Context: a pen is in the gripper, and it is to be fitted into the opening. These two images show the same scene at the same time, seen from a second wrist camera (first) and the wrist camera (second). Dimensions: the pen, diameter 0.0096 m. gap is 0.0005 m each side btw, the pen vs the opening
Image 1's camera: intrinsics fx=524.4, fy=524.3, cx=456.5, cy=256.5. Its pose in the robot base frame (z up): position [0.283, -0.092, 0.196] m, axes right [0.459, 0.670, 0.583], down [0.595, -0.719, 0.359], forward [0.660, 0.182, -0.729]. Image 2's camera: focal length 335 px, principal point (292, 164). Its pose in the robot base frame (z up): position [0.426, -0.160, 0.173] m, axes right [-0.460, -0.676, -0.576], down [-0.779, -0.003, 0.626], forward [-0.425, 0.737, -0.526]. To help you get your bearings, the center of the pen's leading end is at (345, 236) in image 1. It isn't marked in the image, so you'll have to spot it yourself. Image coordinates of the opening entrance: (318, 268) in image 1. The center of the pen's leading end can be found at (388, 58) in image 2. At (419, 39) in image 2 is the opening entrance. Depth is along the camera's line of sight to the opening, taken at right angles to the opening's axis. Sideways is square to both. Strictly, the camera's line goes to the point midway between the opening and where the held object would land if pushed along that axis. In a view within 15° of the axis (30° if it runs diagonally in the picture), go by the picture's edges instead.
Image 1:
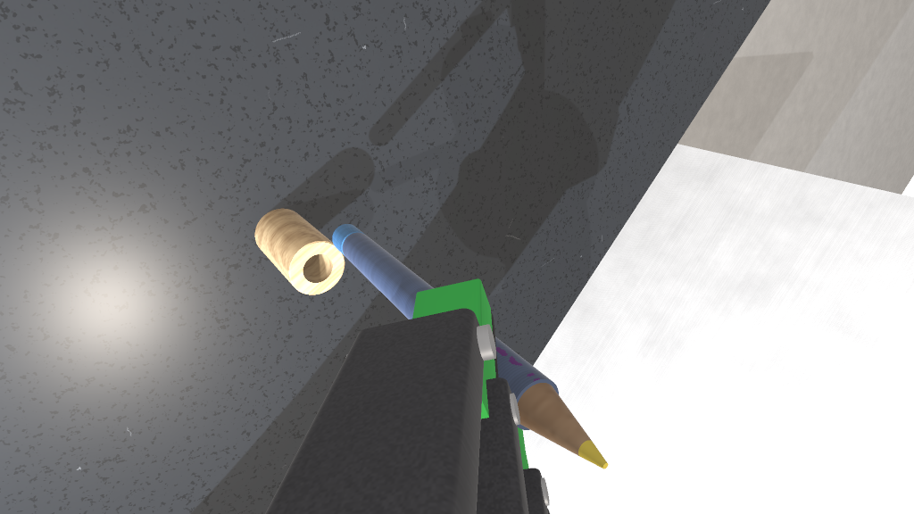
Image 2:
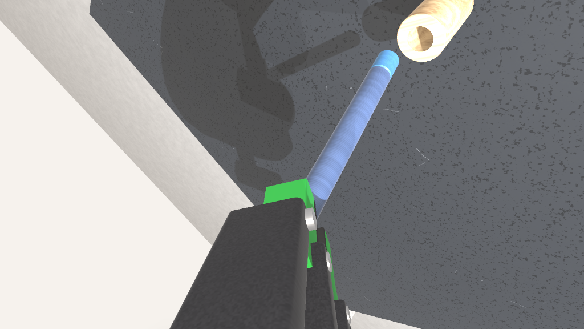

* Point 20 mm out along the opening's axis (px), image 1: (342, 292)
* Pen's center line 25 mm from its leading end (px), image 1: (370, 258)
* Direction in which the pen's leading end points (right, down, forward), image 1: [-0.47, -0.29, 0.83]
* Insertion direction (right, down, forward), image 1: [-0.58, -0.36, 0.73]
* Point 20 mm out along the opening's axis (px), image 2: (400, 62)
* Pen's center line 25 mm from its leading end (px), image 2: (368, 94)
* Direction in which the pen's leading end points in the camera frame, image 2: [0.47, -0.74, 0.49]
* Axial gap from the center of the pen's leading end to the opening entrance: 3.4 mm
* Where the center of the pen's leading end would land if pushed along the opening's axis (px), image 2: (392, 54)
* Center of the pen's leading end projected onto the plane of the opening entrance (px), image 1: (341, 233)
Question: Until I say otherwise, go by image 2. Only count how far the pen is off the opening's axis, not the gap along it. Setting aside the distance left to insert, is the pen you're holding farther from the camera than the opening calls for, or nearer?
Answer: Farther
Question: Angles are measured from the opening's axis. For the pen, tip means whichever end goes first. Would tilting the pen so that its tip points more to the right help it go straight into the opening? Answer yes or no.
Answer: yes
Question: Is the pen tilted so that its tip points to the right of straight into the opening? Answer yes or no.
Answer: no
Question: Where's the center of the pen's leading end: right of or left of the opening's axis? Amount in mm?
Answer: 4.4 mm left
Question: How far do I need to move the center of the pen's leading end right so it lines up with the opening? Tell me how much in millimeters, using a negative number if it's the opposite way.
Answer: 4.4
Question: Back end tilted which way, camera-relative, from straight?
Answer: Away from the camera.
